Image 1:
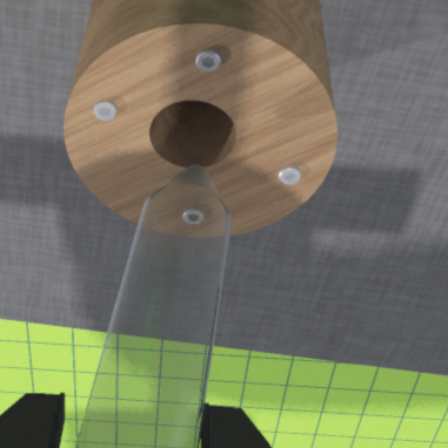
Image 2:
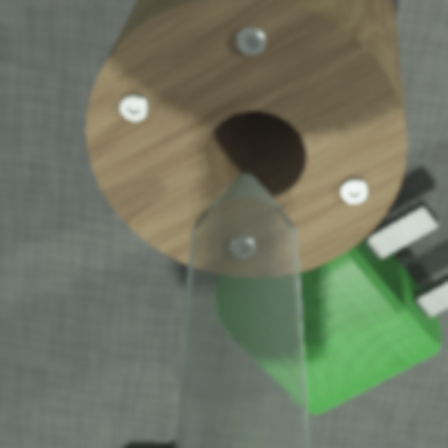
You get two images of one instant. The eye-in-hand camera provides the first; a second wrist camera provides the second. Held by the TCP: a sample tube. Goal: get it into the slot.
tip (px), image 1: (196, 173)
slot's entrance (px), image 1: (192, 135)
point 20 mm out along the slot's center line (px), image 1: (188, 200)
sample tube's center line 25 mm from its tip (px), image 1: (178, 254)
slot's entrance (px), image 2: (256, 156)
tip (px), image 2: (244, 183)
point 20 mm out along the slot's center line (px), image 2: (246, 215)
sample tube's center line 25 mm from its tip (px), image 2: (244, 281)
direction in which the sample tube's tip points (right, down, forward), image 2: [-0.08, -0.59, 0.80]
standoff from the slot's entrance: 11.1 mm
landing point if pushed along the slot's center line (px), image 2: (250, 152)
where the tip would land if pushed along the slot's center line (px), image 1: (198, 138)
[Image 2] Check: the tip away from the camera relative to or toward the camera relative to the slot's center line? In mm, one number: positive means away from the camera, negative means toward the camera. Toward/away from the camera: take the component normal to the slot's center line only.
-0.6
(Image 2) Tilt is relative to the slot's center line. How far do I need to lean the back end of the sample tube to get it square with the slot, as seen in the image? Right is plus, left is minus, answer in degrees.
-6°
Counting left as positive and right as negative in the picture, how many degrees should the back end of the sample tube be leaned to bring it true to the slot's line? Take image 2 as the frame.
6°
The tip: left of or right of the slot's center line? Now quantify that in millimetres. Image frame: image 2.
1.2 mm left
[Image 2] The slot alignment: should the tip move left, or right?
right
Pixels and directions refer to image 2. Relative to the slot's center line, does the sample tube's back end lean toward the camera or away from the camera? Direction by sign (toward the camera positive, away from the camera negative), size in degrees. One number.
-4
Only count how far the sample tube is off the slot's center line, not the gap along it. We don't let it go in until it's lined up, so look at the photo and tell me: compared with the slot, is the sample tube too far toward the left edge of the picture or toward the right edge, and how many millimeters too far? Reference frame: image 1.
Toward the right edge, 1.1 mm
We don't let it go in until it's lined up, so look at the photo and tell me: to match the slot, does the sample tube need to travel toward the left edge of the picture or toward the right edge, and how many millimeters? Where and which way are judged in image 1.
Toward the left edge, 1.1 mm
